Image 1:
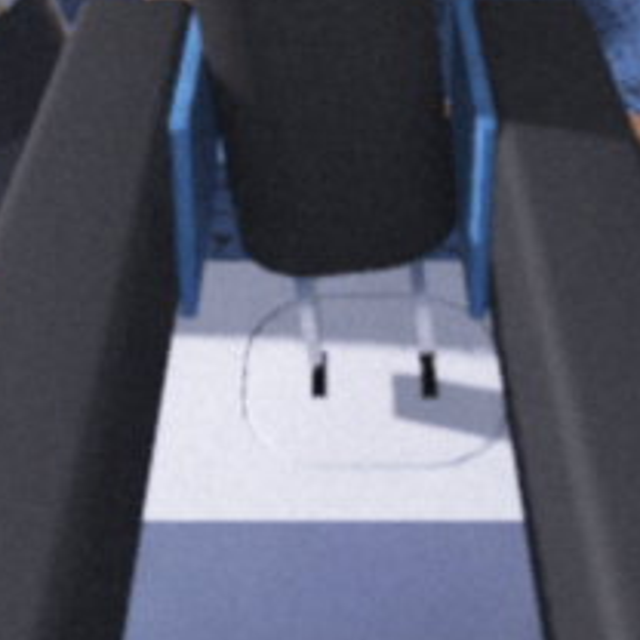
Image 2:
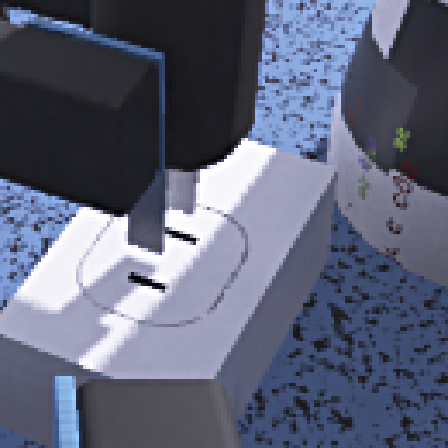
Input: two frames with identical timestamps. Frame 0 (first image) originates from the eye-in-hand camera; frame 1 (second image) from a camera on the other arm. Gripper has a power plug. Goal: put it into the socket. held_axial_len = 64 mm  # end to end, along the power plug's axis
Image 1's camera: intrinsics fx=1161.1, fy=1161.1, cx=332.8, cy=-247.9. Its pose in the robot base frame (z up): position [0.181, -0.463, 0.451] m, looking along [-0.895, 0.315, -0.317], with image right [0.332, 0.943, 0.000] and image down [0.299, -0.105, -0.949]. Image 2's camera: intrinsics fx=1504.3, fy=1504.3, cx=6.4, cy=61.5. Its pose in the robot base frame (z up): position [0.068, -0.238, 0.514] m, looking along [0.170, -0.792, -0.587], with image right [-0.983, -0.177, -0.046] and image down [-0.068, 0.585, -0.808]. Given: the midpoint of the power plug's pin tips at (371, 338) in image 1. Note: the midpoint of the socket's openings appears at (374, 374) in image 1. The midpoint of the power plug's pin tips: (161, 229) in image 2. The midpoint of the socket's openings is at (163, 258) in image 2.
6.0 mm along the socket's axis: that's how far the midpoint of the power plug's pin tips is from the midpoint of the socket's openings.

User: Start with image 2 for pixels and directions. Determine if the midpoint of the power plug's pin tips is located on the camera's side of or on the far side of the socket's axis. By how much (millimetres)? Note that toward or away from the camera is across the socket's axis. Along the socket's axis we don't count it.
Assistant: Far side, 0.7 mm
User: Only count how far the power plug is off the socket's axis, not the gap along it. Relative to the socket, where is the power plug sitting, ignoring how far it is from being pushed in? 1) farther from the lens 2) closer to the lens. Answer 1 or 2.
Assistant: 1
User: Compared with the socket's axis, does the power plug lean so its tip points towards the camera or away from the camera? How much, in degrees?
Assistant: Towards, 7°
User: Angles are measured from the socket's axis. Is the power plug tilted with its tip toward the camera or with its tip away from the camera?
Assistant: It's tilted 7° with its tip toward the camera.
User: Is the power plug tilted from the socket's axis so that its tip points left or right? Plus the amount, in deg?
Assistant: Left, 3°
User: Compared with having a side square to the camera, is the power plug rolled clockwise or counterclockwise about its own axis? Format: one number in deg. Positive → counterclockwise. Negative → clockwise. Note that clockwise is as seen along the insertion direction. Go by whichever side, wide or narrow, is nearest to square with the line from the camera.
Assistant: -22
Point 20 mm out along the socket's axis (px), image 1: (376, 234)
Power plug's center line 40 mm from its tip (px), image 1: (323, 38)
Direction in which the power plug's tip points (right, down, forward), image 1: [0.13, 0.94, 0.32]
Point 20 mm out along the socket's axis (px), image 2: (165, 166)
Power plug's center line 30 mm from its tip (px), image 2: (174, 71)
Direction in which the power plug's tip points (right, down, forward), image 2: [-0.02, 0.87, 0.49]
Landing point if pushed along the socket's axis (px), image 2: (160, 255)
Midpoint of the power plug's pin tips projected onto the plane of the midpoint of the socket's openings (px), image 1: (370, 379)
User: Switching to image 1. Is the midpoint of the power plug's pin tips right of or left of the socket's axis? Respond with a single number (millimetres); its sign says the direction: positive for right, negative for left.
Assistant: -0.4
